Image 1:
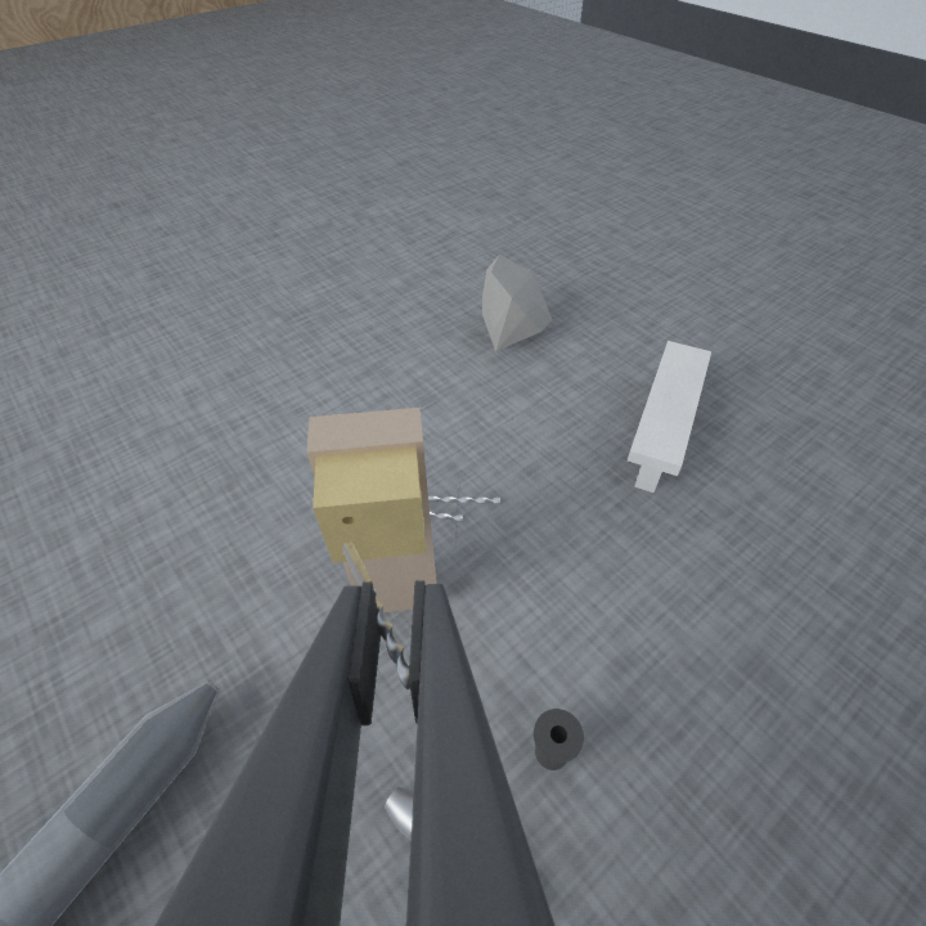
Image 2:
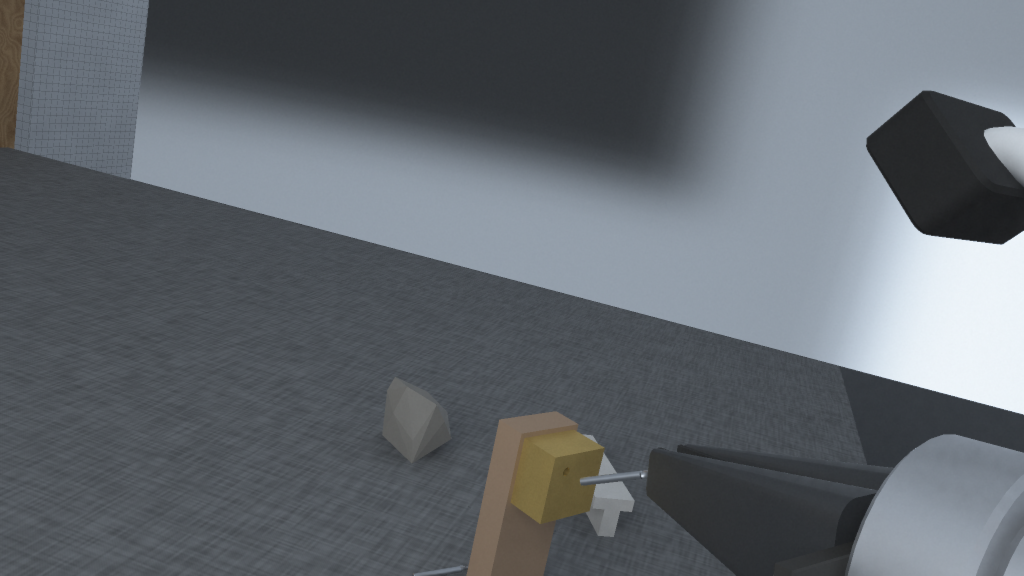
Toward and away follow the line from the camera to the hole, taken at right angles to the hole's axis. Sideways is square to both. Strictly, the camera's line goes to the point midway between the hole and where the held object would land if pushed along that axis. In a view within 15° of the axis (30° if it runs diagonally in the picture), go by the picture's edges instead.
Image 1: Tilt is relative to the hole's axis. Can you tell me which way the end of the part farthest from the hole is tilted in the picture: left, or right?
Right
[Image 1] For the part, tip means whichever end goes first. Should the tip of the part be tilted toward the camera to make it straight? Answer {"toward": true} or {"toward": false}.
{"toward": true}
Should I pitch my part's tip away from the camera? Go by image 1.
No.
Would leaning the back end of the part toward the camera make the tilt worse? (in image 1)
Yes
